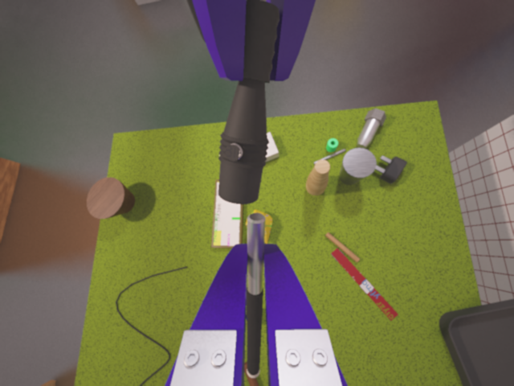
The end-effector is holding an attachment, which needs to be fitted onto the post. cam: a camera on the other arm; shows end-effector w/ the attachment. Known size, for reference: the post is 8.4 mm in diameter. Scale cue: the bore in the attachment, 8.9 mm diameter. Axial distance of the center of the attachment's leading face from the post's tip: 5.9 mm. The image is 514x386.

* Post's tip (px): [256, 216]
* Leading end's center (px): [238, 195]
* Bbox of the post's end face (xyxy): [249, 212, 263, 220]
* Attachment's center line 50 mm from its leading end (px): [252, 80]
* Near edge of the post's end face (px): [256, 220]
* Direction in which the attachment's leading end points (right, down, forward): [-0.14, 0.91, 0.40]
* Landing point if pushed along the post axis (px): [238, 205]
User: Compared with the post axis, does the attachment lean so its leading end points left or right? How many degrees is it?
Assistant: Left, 7.3°
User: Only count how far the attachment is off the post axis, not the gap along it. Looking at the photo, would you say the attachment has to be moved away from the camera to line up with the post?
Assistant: No
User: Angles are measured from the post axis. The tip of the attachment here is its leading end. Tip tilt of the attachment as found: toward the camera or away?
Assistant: As found, the tip is tilted 4.1° toward the camera.
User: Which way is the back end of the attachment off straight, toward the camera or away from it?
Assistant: Away from the camera, by 4.1°.
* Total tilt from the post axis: 8.4°
